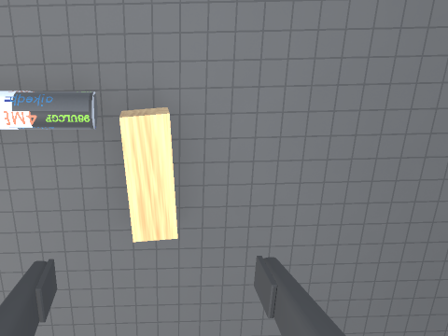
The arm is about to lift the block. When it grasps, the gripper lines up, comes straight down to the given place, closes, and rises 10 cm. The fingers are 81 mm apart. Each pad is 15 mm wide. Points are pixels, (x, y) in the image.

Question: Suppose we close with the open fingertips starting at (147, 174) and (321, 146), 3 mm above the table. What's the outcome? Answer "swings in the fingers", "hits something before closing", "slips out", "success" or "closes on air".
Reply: hits something before closing
